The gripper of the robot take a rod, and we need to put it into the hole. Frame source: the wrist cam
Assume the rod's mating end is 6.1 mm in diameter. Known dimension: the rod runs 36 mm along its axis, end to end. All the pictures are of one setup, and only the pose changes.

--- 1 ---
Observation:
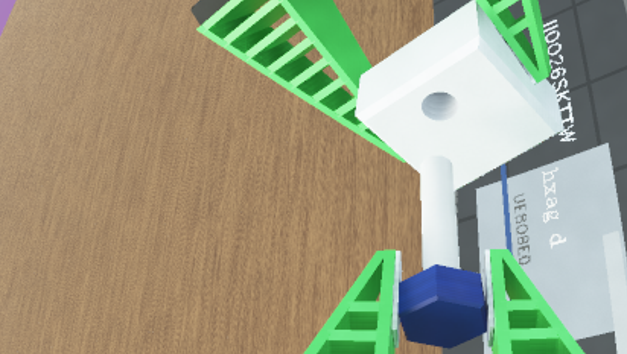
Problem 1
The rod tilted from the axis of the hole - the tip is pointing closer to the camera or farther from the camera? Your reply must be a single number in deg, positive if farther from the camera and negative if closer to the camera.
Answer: 1
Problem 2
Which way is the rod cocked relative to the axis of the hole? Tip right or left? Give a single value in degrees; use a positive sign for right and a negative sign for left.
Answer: -2
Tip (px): [436, 167]
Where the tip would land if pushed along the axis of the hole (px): [436, 111]

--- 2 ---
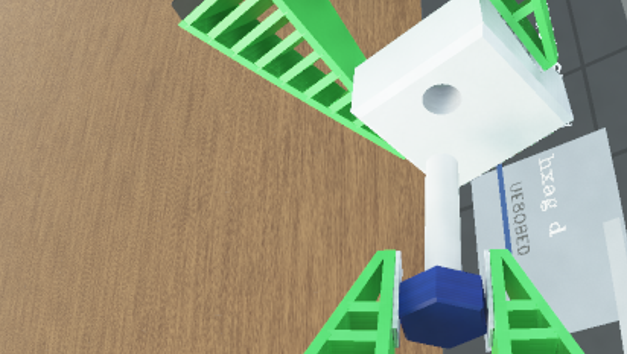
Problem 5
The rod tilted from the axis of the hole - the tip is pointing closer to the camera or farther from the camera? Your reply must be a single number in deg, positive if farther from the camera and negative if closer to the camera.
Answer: 1
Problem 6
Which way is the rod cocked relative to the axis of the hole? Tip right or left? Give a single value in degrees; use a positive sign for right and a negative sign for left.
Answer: 2
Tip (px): [442, 165]
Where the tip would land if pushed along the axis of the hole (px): [439, 129]

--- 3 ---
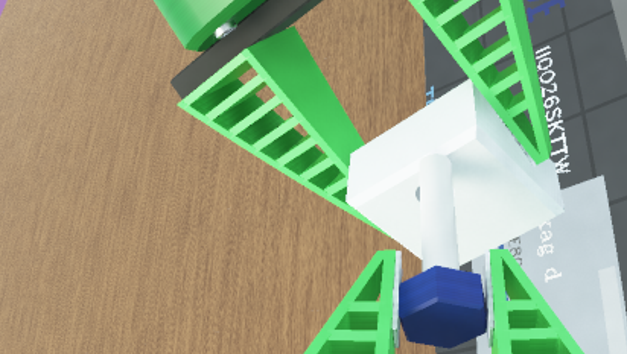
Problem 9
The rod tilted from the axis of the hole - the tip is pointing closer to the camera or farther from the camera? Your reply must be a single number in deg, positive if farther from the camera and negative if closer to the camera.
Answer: 0
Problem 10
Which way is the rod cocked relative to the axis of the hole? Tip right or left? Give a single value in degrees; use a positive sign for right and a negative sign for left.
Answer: -1
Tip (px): [435, 165]
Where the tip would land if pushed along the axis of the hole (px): [435, 164]
